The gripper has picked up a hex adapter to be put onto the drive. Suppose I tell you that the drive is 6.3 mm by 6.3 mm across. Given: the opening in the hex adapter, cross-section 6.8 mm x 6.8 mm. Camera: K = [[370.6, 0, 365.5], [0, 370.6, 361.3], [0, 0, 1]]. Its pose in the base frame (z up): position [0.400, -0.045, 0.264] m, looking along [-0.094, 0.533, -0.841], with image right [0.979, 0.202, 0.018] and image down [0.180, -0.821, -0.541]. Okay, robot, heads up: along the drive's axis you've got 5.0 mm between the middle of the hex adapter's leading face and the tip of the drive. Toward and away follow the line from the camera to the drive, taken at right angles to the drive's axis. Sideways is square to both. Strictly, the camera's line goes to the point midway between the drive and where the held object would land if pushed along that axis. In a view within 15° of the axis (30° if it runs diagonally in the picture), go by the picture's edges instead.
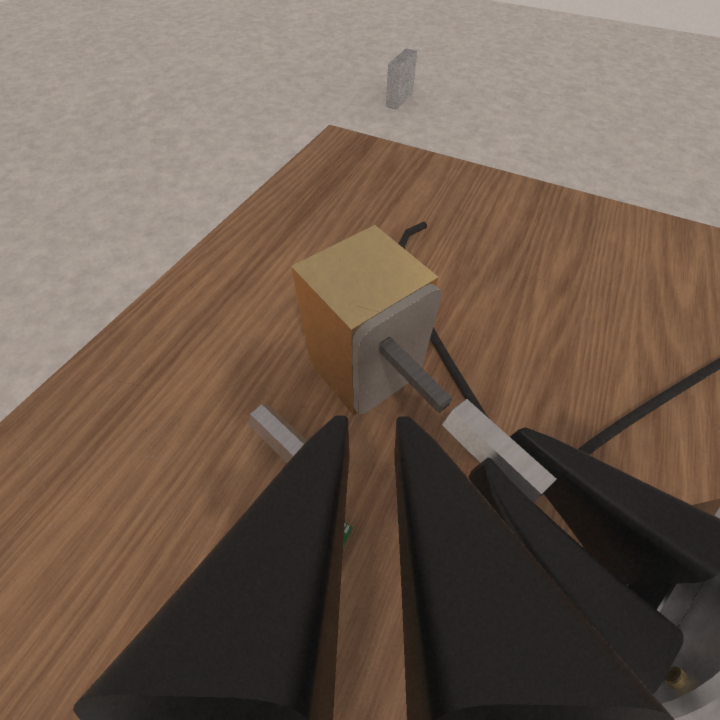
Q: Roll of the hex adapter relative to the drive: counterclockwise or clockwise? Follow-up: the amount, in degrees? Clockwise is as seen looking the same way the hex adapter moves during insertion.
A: 1° clockwise

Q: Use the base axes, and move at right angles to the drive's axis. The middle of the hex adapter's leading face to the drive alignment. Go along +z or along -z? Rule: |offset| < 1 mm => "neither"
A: -z

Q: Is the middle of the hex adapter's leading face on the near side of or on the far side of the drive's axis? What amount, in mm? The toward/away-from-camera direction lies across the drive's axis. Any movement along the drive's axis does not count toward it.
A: 2.6 mm to the near side

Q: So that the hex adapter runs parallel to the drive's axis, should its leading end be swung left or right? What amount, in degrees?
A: 2° right

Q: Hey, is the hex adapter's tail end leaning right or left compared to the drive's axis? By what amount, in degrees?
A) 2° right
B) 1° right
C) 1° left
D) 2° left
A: A

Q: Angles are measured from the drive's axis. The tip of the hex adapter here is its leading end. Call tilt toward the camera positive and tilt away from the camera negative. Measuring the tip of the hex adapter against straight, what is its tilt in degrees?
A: -5°

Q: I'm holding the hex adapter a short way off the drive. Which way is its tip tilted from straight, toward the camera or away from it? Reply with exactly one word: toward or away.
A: away

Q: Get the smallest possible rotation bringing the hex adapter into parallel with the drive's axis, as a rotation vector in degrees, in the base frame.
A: [3, 4, 0]

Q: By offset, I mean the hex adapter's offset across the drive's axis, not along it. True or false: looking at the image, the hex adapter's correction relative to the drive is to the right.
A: False

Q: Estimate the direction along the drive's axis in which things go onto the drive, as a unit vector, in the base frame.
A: [-0.76, 0.65, 0.00]

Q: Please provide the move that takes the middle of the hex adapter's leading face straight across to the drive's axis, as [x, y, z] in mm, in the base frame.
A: [0.2, 0.3, -2.7]
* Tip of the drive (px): (446, 406)
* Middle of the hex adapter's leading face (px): (456, 413)
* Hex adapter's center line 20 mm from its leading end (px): (497, 451)
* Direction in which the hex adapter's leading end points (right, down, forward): [-0.61, -0.62, 0.49]
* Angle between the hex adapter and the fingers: 9°
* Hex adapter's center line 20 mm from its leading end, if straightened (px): (496, 453)
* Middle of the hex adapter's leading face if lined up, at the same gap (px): (455, 415)
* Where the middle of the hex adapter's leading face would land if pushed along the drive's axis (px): (446, 403)
